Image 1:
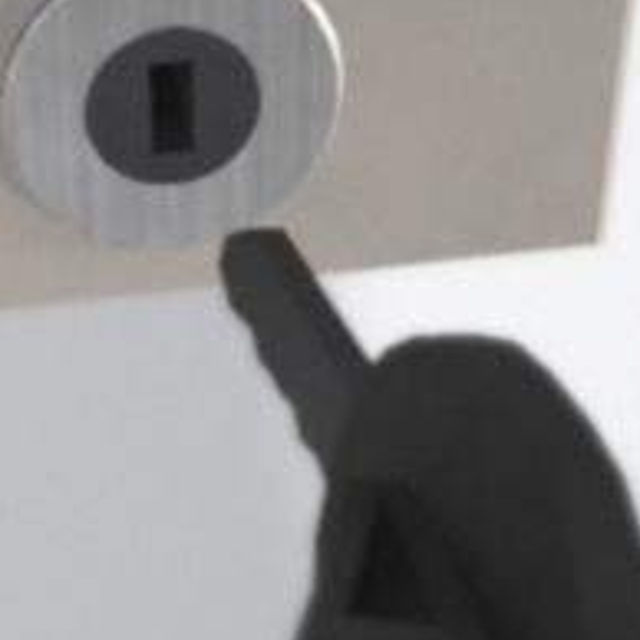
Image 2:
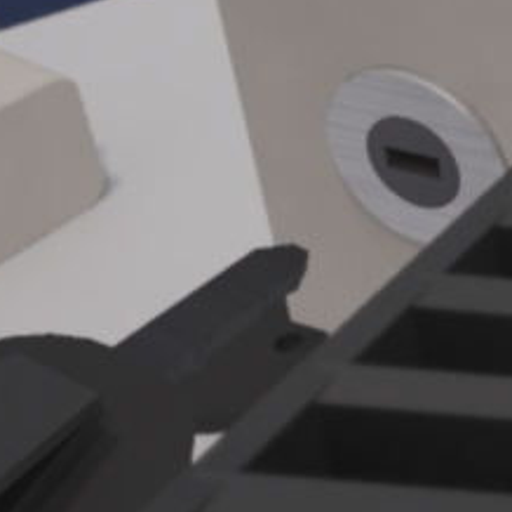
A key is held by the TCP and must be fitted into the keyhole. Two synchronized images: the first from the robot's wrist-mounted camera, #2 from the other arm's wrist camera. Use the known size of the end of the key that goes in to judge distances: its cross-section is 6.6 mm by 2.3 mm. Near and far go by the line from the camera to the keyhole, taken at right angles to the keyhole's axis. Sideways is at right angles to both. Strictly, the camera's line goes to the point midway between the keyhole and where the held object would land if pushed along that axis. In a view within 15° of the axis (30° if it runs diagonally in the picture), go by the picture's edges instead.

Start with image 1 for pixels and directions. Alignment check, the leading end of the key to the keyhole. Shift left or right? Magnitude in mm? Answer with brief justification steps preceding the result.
Tip at (238, 250), keyhole at (172, 108)
Gap along the axis ≈ 19.1 mm
Pushed straight in, it lands at (195, 106)
Its miss has a component of 23.0 px right
Scale that way ≈ 14.39 px/mm
Offset = 23.0 / 14.39 = 1.6 mm
Answer: left, 1.6 mm
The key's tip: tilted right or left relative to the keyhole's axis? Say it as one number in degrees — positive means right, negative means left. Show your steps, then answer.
Tip at (238, 250)
20 mm back along its center line: (355, 441)
If it were straight, that would be at (299, 452)
The difference has a component of 57.3 px right
At about 19.42 px/mm, that's 57.3 / 19.42 = 3.0 mm
Its rear end leans asin(3.0 / 20) = 9° that way, so its tip points left
Answer: -9
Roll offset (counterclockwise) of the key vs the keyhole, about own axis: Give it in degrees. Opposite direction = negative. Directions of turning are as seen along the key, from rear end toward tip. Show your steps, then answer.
Across its tip, its midline runs from (220, 250) to (256, 250)
Matched to the keyhole, that would run from (220, 253) to (256, 246)
So it's rolled about 13° clockwise
Answer: -13
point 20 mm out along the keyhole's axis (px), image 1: (214, 260)
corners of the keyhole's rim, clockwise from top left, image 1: (148, 64), (192, 59), (195, 150), (152, 155)
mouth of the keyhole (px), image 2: (413, 162)
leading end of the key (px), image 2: (300, 256)
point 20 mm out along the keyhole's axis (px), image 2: (296, 274)
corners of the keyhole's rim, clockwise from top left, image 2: (384, 145), (438, 158), (442, 180), (388, 167)
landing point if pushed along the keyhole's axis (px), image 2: (411, 151)
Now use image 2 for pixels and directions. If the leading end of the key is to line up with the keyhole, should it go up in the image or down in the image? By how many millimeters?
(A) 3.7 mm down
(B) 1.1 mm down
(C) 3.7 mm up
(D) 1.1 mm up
B
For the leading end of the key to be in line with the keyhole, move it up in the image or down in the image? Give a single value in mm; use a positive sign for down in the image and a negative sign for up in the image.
1.1
